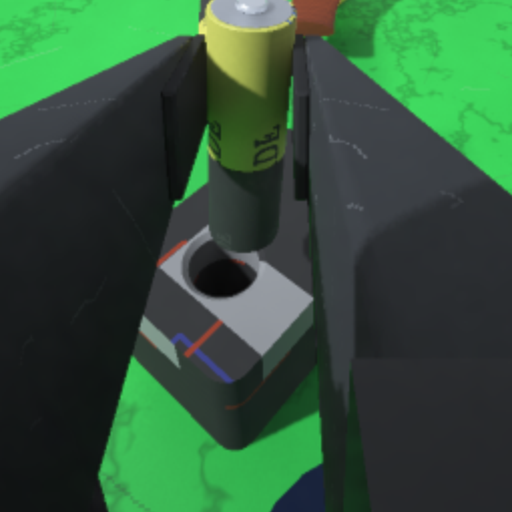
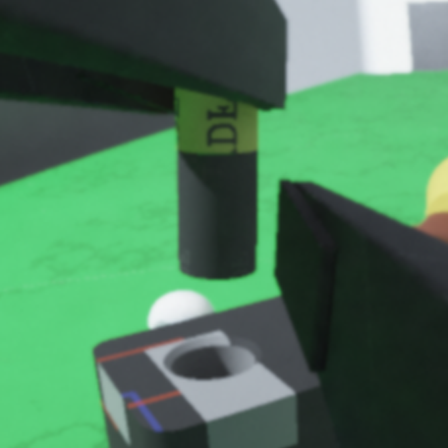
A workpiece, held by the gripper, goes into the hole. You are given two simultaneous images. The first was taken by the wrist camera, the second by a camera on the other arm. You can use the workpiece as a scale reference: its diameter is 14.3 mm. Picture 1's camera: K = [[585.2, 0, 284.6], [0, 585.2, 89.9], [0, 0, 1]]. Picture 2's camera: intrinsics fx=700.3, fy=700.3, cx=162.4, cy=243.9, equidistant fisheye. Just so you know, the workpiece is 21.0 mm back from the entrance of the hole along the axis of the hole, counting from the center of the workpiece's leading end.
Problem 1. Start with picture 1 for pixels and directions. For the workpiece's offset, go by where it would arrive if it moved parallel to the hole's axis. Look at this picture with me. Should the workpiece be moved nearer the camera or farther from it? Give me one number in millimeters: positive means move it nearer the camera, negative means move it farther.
-7 mm
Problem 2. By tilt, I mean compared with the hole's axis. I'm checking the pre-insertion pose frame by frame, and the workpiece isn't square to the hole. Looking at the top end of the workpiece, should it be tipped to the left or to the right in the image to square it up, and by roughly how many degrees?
To the left, about 4°
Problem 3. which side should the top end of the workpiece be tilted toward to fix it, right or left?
left
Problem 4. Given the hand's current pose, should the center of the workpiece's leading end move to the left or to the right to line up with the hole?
left
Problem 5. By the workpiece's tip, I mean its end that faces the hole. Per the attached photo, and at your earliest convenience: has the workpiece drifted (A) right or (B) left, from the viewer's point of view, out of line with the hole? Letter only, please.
A
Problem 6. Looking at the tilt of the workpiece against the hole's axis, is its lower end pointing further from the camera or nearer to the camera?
nearer
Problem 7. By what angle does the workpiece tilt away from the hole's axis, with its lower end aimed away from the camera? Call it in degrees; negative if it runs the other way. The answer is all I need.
-4
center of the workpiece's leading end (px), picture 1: [243, 226]
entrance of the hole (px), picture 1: [223, 262]
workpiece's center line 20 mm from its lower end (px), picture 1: [246, 152]
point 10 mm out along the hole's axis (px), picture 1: [220, 236]
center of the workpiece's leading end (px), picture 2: [217, 270]
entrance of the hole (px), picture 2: [212, 356]
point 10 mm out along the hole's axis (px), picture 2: [207, 311]
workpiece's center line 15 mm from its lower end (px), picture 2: [217, 187]
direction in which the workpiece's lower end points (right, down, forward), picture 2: [0.02, 0.97, 0.25]
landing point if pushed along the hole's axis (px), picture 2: [227, 373]
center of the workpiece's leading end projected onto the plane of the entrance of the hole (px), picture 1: [247, 284]
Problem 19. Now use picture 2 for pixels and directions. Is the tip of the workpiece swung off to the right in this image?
No.
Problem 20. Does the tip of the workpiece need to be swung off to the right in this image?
Yes.
